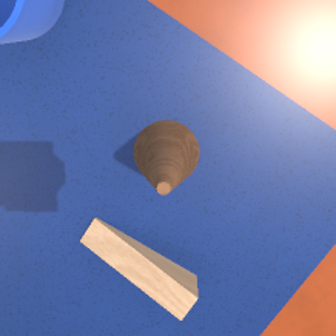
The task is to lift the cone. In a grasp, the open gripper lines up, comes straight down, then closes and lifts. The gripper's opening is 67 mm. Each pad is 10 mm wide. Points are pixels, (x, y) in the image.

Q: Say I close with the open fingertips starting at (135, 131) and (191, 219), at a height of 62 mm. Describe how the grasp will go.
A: It's held firmly, and lifts cleanly.
